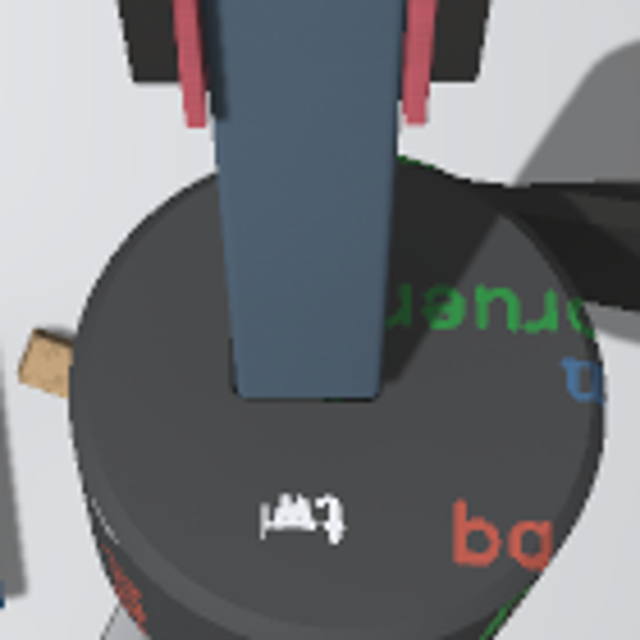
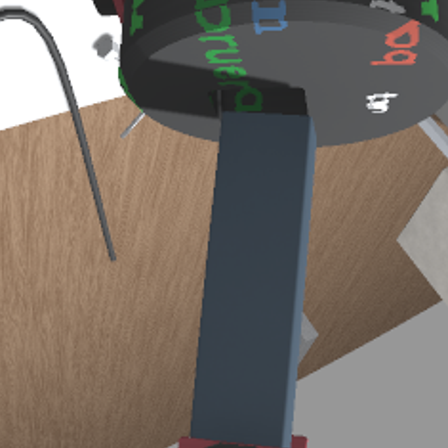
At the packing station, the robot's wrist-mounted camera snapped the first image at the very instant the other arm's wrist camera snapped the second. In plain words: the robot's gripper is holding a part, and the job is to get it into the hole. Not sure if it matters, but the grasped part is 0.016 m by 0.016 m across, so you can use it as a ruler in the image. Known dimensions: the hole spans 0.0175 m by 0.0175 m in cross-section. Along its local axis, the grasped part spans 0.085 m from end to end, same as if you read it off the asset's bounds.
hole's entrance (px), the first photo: [307, 329]
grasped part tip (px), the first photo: [308, 333]
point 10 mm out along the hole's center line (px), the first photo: [312, 294]
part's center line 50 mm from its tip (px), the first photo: [305, 67]
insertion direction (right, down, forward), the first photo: [-0.04, 0.29, 0.96]
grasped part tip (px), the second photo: [271, 126]
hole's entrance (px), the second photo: [260, 106]
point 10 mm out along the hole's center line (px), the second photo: [260, 157]
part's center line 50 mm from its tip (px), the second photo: [245, 402]
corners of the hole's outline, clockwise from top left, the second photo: [205, 90], [304, 86], [309, 121], [221, 124]
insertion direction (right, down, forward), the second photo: [-0.01, -0.96, 0.28]
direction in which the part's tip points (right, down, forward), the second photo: [0.09, -0.97, 0.21]
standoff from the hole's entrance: 4 mm
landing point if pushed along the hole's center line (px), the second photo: [271, 106]
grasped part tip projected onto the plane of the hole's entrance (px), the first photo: [306, 346]
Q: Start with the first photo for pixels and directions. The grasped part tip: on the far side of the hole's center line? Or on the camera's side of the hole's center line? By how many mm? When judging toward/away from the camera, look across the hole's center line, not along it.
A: camera's side, 2 mm
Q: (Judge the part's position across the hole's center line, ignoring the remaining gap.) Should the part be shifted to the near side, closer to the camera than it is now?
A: No
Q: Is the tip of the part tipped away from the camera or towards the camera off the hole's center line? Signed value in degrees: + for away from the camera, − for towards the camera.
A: -5
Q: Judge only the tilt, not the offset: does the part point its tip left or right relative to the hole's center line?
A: right
